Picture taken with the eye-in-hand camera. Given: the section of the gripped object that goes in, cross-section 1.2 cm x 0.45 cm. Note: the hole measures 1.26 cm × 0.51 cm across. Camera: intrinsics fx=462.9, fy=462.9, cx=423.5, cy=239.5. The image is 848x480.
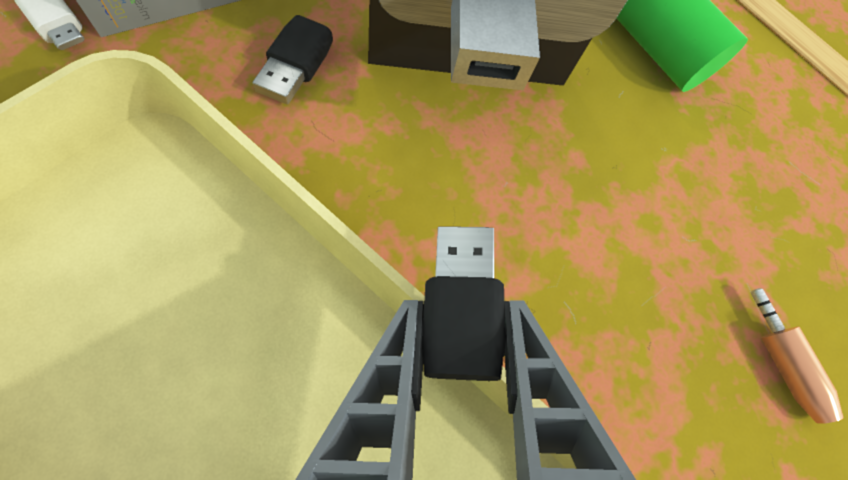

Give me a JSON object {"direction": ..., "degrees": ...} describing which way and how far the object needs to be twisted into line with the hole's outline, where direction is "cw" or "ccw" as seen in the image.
{"direction": "cw", "degrees": 12}
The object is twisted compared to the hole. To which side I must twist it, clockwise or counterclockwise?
Clockwise
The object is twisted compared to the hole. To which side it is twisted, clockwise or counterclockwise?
Counterclockwise
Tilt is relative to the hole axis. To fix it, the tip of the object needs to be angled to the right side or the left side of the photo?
It needs to be angled to the left side.
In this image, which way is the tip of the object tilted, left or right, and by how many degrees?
Right, 2 degrees
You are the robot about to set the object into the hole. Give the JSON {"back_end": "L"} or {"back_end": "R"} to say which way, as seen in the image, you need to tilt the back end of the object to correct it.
{"back_end": "R"}
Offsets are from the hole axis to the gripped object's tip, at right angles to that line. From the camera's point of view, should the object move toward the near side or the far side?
Toward the near side.
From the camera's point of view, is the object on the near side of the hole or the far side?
The far side.
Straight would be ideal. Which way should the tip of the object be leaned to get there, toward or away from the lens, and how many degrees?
Toward the lens, 2°
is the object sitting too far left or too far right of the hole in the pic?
too far left
